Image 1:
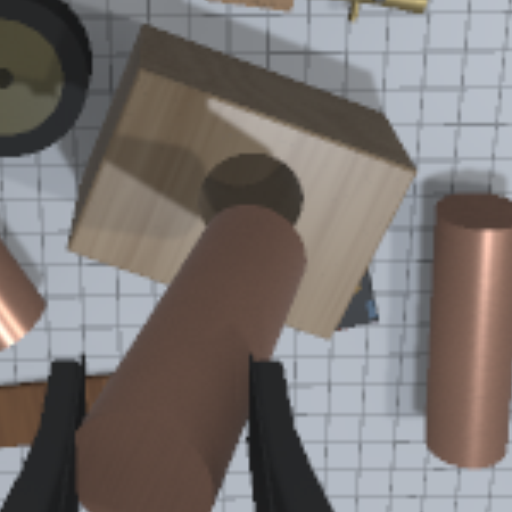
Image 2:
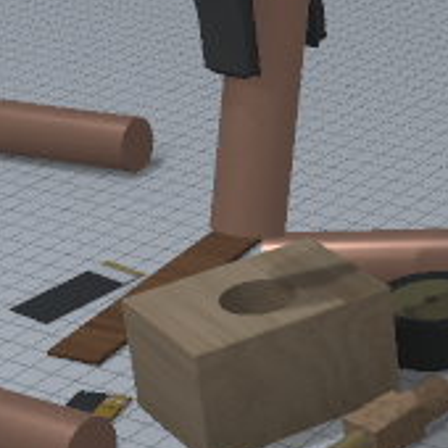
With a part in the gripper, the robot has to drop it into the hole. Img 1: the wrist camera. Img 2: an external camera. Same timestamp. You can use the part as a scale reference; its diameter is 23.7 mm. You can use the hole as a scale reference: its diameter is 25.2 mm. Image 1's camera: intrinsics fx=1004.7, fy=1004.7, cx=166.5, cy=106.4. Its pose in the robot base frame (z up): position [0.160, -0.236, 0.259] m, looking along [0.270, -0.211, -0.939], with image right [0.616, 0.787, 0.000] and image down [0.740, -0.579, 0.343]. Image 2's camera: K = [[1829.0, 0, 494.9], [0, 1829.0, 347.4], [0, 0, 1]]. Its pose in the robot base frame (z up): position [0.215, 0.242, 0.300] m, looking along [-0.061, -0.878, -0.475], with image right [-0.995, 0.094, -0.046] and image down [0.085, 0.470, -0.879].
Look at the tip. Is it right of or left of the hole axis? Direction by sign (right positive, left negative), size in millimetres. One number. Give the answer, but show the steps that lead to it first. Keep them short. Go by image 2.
Tip at (247, 230), hole at (258, 297)
Gap along the axis ≈ 22.4 mm
Pushed straight in, it lands at (255, 294)
Its miss has a component of 2.5 px left
Scale that way ≈ 3.16 px/mm
Offset = 2.5 / 3.16 = 0.8 mm
So: -0.8
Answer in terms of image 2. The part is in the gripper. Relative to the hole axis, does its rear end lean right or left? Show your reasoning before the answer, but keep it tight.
Tip at (247, 230)
50 mm back along its center line: (263, 71)
If it were straight, that would be at (229, 79)
The difference has a component of 35.0 px right
At about 3.31 px/mm, that's 35.0 / 3.31 = 10.6 mm
Its rear end leans asin(10.6 / 50) = 12° that way, so its tip points left
So: Right
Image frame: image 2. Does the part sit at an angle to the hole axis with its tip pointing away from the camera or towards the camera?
Towards
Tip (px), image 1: (252, 254)
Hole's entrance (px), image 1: (250, 201)
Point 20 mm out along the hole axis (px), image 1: (257, 240)
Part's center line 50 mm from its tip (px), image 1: (187, 382)
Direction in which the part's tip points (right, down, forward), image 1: [0.30, -0.32, 0.90]
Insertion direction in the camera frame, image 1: [0.00, -0.34, 0.94]
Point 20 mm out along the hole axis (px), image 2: (251, 240)
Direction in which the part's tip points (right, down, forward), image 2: [-0.13, 0.96, 0.24]
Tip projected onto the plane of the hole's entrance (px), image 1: (245, 209)
